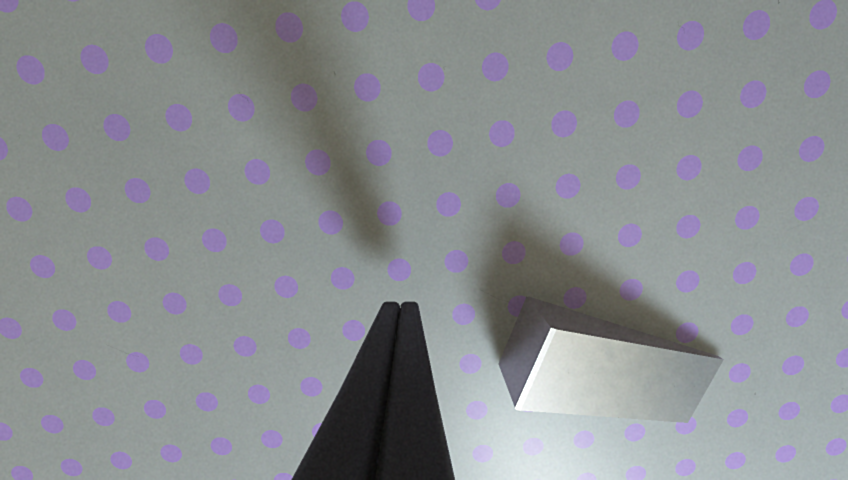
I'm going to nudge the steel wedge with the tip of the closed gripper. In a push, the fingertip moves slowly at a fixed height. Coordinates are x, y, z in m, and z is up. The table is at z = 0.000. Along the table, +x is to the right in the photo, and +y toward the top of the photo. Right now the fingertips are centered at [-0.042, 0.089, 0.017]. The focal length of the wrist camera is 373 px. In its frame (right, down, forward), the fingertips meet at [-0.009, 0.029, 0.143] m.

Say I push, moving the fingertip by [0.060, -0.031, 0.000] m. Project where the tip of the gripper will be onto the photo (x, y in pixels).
[548, 385]

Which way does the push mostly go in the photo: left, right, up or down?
right

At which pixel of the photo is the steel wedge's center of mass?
[593, 364]

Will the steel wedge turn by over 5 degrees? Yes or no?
Yes

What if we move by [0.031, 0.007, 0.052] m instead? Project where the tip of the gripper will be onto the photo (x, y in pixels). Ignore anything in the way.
[515, 375]

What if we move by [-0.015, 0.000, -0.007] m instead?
[365, 307]

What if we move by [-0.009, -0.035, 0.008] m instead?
[376, 409]

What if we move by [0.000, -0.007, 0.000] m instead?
[400, 331]

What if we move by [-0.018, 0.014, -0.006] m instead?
[354, 275]

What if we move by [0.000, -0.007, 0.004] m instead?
[400, 335]

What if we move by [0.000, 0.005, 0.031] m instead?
[394, 341]
